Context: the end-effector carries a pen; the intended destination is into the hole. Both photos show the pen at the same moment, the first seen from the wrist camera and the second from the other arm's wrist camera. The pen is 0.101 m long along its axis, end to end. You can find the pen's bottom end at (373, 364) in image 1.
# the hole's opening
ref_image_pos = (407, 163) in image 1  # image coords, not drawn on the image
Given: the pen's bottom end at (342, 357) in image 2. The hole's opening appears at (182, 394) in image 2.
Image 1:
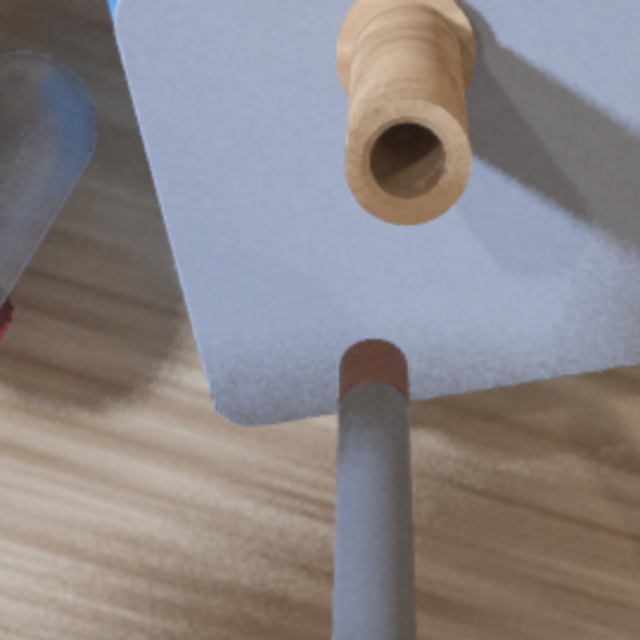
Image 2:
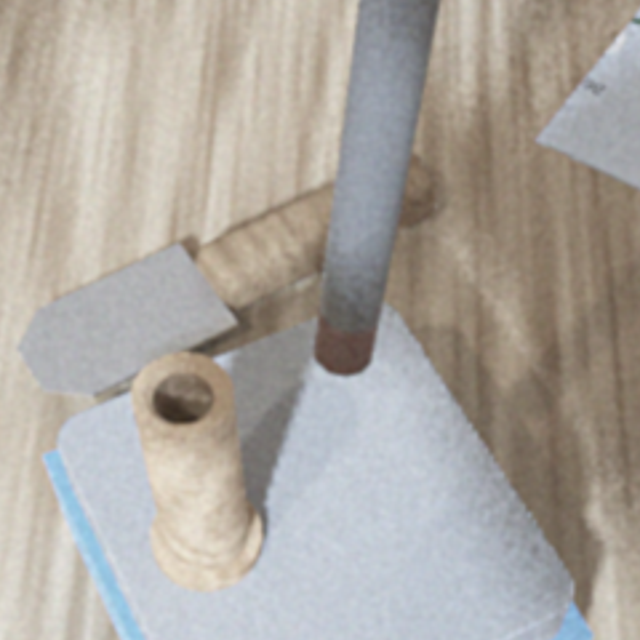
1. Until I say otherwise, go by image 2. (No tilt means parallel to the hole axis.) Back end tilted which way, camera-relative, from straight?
Away from the camera.

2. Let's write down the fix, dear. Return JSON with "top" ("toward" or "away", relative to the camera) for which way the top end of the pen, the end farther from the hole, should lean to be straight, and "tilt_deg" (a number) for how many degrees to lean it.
{"top": "toward", "tilt_deg": 2}

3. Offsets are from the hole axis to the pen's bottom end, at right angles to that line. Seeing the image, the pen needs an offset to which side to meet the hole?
The left

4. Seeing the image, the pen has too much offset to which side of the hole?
The right

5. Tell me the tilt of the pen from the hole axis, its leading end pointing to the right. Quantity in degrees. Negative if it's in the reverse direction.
-5

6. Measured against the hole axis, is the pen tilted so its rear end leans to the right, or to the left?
Right

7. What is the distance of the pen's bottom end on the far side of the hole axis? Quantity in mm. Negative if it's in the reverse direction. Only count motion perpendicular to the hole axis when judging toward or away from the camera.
0.7

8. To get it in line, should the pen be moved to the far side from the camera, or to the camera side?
To the camera side, 0.7 mm.
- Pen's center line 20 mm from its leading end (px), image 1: (373, 464)
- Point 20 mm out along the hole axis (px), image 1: (409, 234)
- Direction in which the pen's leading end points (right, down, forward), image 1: [0.03, -0.69, 0.73]
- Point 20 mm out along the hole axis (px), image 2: (166, 300)
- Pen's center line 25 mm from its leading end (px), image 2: (364, 222)
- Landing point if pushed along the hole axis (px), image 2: (342, 379)
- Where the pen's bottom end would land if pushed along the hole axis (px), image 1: (373, 345)
